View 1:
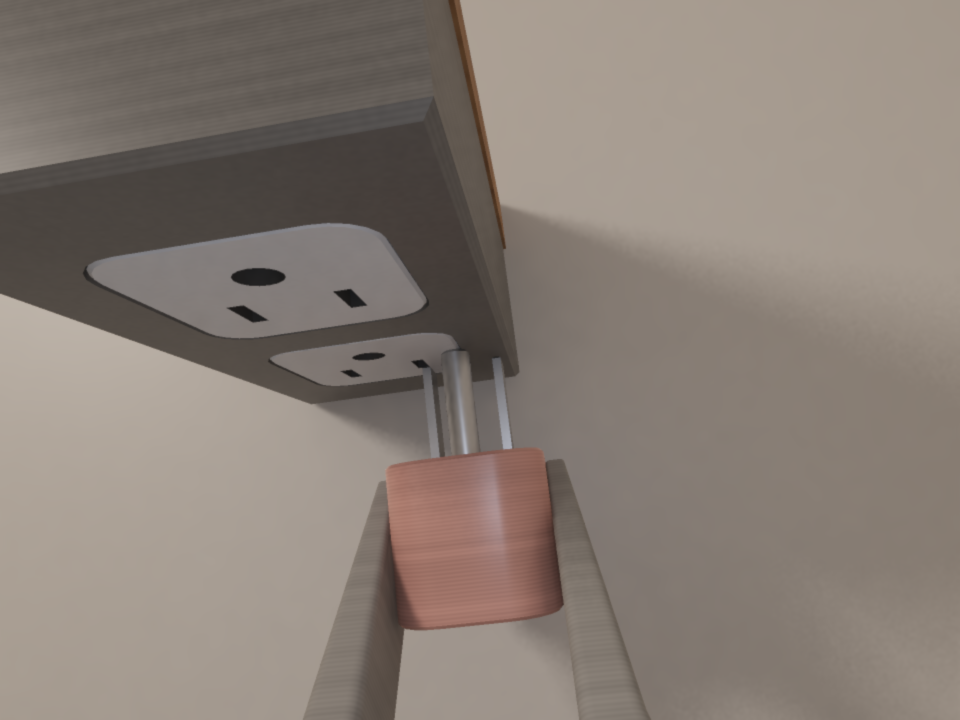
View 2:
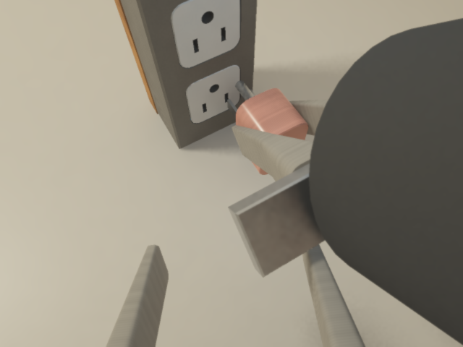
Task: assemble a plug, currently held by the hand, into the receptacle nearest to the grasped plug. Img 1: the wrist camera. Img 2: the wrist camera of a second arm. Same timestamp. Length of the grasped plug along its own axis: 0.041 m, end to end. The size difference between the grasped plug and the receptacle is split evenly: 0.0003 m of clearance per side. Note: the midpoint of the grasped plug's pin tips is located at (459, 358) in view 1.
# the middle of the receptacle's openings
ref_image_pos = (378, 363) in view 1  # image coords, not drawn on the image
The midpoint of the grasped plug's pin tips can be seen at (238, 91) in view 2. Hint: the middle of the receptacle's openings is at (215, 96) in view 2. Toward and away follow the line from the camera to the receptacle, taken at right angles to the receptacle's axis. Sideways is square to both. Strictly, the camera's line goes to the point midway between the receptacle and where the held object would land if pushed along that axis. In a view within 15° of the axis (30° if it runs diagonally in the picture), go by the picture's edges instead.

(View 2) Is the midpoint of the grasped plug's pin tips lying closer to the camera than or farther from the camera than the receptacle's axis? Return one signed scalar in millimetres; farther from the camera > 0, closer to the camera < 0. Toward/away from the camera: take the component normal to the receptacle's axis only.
8.8

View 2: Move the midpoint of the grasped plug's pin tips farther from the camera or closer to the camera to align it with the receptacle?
closer

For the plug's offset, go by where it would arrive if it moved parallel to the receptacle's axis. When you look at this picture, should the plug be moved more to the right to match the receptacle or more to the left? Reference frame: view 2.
left

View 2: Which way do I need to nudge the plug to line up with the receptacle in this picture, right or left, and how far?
Left, 11.1 mm

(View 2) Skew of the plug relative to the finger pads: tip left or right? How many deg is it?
0 deg

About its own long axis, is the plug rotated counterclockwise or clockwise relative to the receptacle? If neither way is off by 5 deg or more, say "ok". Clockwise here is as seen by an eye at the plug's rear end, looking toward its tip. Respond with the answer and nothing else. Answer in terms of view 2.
ok
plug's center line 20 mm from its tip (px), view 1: (472, 473)
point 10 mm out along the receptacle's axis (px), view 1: (383, 421)
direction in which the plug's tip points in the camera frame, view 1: [-0.12, -0.97, 0.22]
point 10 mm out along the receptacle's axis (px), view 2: (224, 110)
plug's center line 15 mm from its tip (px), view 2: (254, 111)
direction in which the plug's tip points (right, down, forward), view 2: [-0.49, -0.77, 0.41]
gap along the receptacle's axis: 0.2 mm
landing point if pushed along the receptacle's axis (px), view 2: (238, 91)
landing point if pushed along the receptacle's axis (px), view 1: (459, 357)

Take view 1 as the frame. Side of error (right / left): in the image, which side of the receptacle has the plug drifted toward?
Right

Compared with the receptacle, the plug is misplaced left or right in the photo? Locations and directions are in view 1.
Right
